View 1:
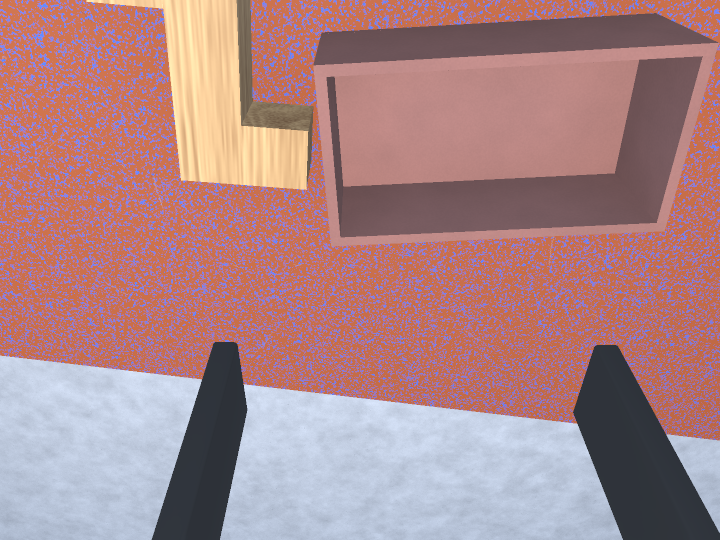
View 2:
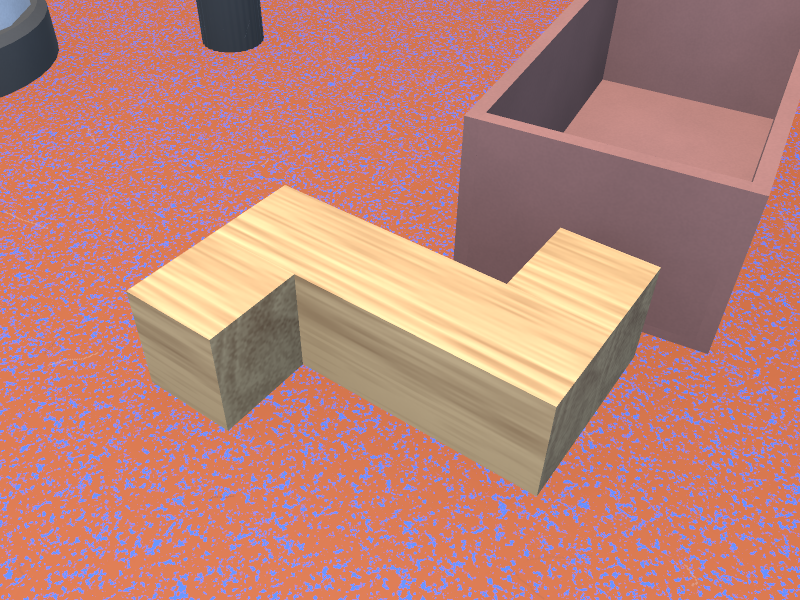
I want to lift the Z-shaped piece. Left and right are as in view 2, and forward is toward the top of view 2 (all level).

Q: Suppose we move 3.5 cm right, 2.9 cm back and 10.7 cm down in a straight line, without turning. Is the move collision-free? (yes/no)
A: yes
